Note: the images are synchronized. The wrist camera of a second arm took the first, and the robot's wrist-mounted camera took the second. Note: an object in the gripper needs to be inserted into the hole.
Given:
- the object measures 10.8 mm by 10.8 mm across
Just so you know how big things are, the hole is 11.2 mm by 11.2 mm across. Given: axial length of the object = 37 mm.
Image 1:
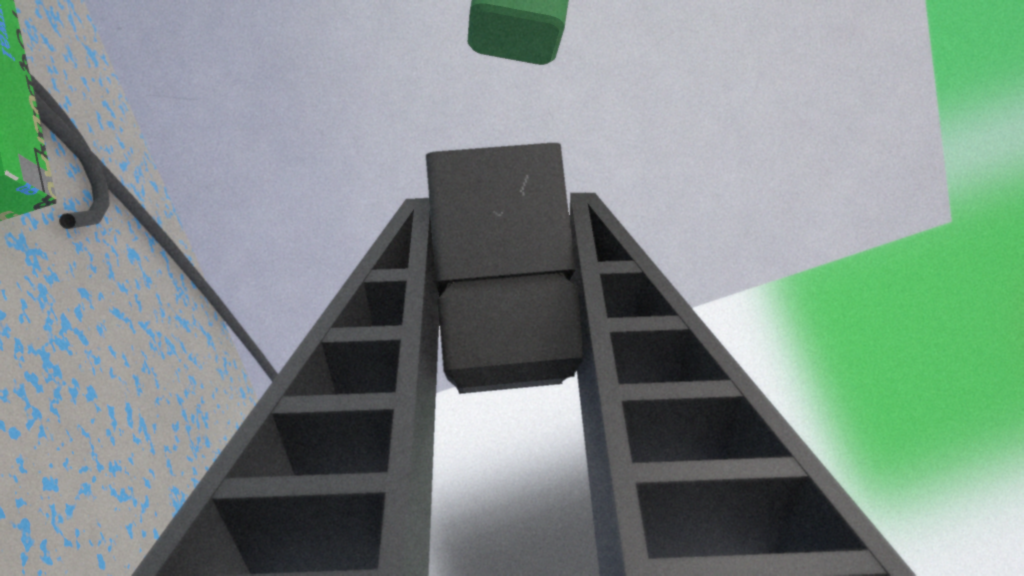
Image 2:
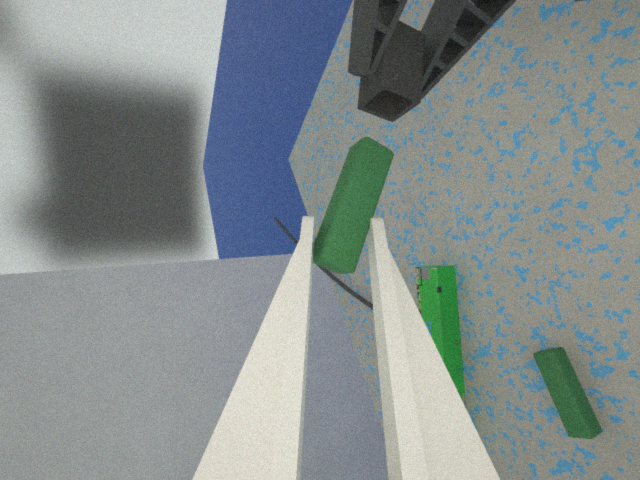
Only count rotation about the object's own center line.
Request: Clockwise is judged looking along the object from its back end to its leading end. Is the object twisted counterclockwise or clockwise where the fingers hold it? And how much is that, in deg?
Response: clockwise, 24°

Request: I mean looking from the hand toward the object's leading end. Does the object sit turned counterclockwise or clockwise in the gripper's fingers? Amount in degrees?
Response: clockwise, 24°

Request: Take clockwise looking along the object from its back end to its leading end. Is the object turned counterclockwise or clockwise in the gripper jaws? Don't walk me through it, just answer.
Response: clockwise
